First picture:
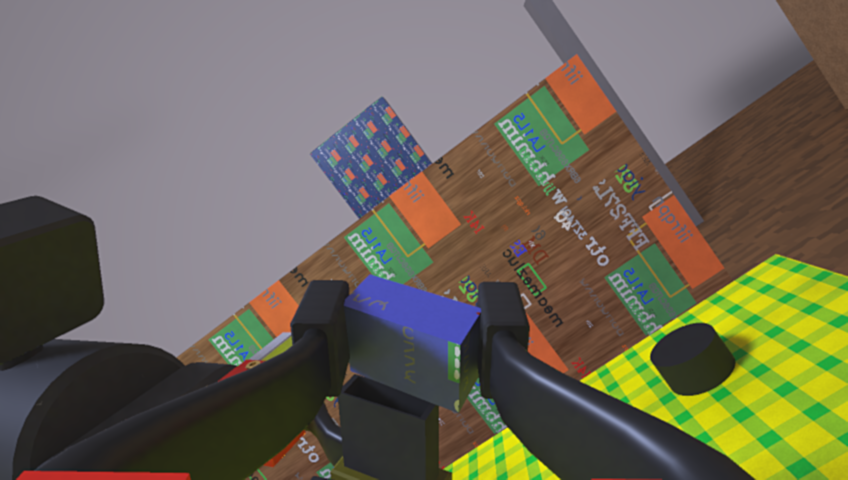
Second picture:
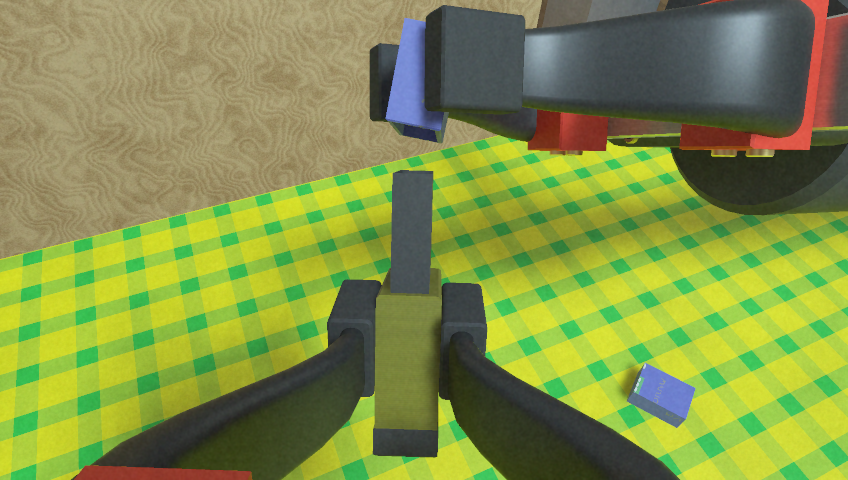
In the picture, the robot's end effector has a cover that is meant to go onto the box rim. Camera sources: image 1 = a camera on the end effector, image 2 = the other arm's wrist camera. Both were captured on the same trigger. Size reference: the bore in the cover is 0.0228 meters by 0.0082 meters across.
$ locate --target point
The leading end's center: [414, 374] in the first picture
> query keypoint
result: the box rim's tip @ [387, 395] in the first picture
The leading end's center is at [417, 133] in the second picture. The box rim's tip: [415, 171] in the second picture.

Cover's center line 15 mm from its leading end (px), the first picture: [411, 321]
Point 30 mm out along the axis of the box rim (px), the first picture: [382, 274]
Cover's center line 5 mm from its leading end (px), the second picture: [421, 109]
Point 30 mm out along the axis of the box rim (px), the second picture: [418, 13]
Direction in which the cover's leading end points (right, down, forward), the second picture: [-0.20, 0.97, 0.10]
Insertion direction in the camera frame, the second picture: [-0.03, 0.99, 0.17]
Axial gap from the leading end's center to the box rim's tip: 8 mm
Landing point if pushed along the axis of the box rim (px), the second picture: [416, 170]
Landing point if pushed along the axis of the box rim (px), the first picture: [414, 404]
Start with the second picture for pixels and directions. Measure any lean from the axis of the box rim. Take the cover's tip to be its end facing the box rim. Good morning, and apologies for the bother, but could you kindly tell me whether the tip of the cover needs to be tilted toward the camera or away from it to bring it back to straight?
Away
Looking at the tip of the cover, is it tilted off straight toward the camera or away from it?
Toward
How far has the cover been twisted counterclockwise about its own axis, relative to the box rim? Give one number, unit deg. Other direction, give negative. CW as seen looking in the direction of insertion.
-1.8
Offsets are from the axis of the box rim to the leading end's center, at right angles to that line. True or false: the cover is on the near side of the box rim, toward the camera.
False
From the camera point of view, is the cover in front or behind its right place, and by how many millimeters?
Behind, 7 mm
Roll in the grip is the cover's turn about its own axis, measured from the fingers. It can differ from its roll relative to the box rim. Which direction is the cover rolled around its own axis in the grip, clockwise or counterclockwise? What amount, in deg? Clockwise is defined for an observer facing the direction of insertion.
Clockwise, 25.8 degrees
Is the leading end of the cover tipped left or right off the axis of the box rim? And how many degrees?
Left, 9.9 degrees
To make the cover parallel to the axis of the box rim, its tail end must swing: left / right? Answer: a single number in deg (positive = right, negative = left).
-9.9
